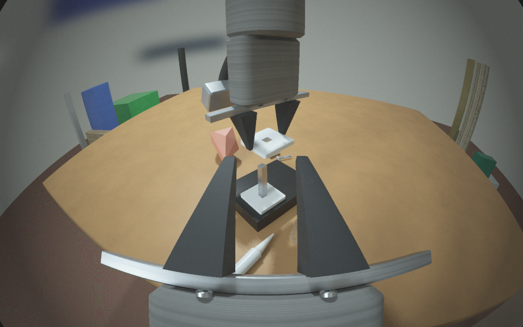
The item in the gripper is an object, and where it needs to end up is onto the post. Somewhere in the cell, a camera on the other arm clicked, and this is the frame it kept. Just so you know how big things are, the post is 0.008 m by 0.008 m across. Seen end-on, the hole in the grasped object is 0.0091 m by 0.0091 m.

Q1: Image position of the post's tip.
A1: [262, 165]

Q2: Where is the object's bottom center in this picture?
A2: [267, 143]

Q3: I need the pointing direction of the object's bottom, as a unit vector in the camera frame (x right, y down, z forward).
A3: [0.05, 0.79, 0.61]

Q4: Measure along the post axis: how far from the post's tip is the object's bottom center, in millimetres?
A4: 26 mm

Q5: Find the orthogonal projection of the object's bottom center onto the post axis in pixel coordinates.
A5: [261, 146]

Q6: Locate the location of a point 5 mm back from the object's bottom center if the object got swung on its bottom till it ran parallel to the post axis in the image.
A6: [267, 139]

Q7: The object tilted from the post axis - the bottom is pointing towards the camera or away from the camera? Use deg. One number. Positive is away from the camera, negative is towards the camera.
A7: 3

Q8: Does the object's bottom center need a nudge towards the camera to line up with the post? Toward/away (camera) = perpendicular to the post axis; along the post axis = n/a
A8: yes
